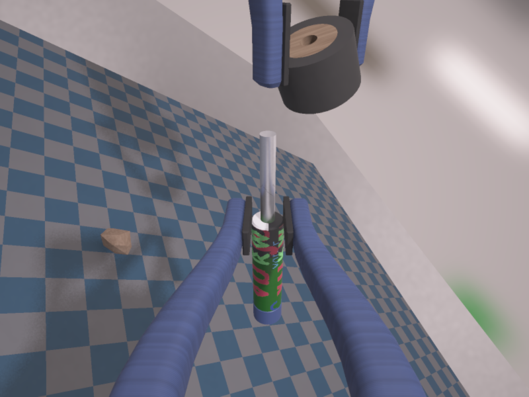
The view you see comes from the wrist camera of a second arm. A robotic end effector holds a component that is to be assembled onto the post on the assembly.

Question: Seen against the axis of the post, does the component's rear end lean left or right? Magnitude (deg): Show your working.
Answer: Leading end at [320, 88]
20 mm back along its center line: [308, 41]
If it were straight, that would be at [325, 32]
The difference has a component of 17.0 px left
At about 2.82 px/mm, that's 17.0 / 2.82 = 6.0 mm
Its rear end leans asin(6.0 / 20) = 17° that way, so its leading end points right
Final answer: 17 degrees left

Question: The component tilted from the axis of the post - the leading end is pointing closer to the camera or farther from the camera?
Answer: Farther

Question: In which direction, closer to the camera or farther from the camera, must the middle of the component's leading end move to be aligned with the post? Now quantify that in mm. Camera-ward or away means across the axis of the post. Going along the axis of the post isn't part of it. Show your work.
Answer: Leading end at [320, 88], post at [267, 133]
Gap along the axis ≈ 6.8 mm
Pushed straight on, it lands at [319, 105]
Its miss has a component of 29.5 px farther from the camera
Scale that way ≈ 0.93 px/mm
Offset = 29.5 / 0.93 = 31.7 mm
Final answer: 31.7 mm closer
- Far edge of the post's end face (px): [268, 130]
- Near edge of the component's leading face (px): [325, 113]
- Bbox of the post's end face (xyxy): [259, 130, 276, 137]
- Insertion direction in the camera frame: [0.00, 0.85, 0.53]
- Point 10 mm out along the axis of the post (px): [267, 103]
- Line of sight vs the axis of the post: 68 degrees
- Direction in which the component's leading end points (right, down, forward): [0.33, 0.60, 0.73]
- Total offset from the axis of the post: 36.7 mm
